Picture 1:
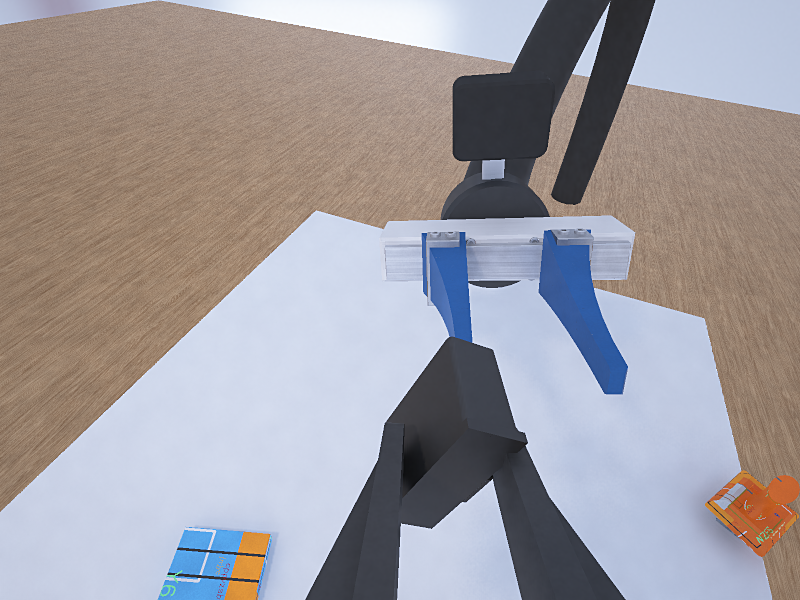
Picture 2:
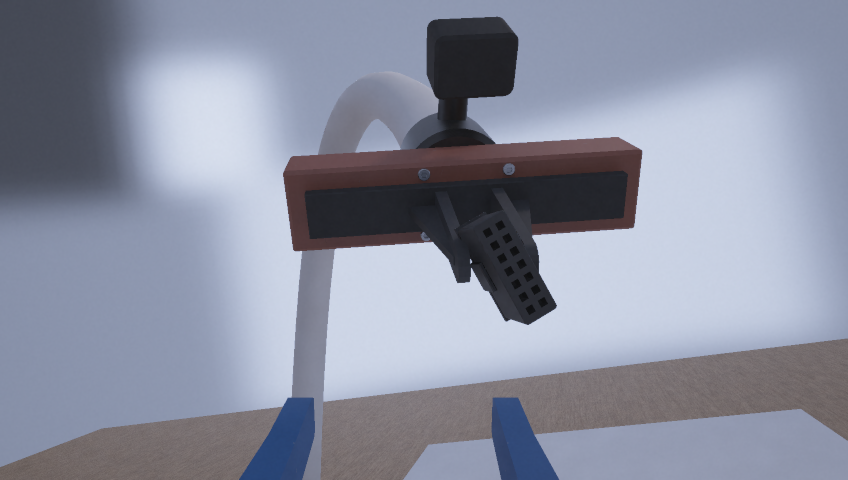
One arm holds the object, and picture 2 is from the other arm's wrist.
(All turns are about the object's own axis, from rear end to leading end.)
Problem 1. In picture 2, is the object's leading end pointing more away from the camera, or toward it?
toward
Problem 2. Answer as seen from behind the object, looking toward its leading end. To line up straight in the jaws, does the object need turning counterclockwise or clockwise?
counterclockwise
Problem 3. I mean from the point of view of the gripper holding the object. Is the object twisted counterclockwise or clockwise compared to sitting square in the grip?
clockwise
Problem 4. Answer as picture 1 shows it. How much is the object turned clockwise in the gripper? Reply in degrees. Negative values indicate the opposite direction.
25.5
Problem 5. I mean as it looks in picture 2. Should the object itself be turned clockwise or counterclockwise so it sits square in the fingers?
clockwise
